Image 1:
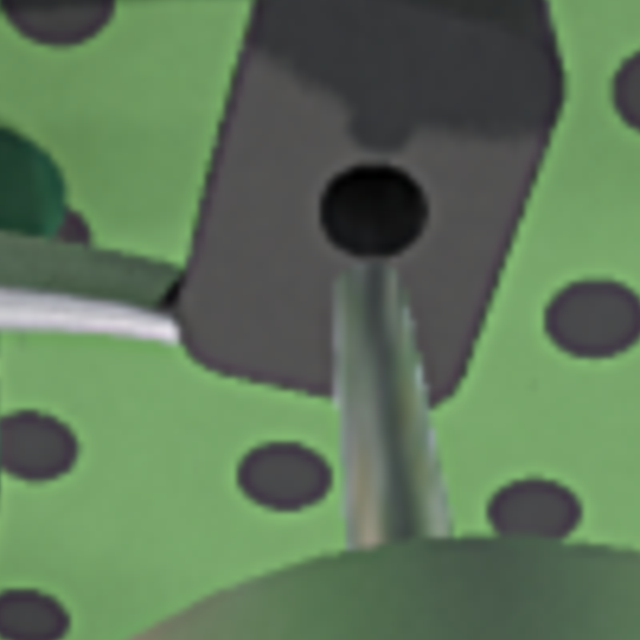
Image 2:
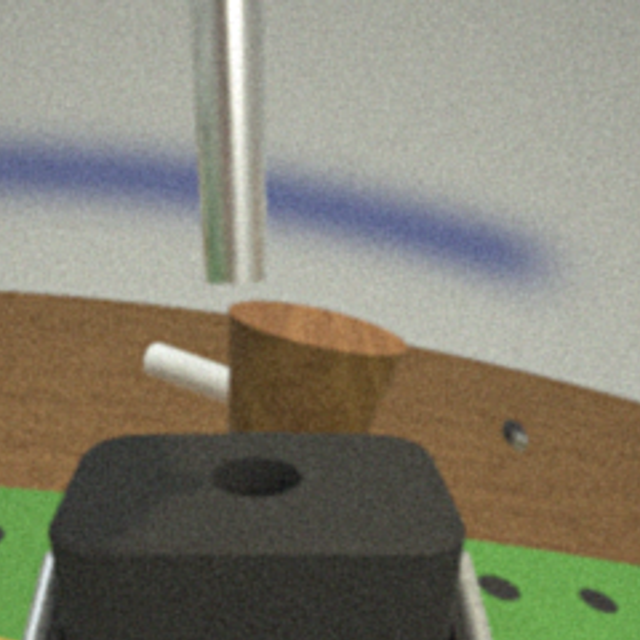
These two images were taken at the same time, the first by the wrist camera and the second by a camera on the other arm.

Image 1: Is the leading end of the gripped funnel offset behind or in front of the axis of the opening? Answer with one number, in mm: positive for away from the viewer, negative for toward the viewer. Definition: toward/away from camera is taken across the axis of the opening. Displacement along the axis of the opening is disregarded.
-2.3

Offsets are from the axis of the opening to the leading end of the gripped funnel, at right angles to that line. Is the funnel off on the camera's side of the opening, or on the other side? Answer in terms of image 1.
the camera's side

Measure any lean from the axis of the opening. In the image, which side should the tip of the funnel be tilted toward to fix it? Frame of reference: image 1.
Right

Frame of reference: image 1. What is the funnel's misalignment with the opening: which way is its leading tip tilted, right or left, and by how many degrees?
Left, 3.9 degrees
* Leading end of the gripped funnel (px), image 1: [368, 294]
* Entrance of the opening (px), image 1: [373, 211]
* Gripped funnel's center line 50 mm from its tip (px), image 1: [410, 613]
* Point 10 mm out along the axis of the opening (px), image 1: [372, 252]
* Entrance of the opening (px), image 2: [256, 476]
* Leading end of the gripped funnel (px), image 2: [235, 280]
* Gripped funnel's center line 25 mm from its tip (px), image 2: [227, 51]
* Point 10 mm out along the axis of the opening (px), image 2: [256, 397]
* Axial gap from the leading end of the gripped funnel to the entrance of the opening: 23.8 mm
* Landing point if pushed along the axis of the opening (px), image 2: [238, 479]
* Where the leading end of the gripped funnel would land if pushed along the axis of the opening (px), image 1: [371, 191]
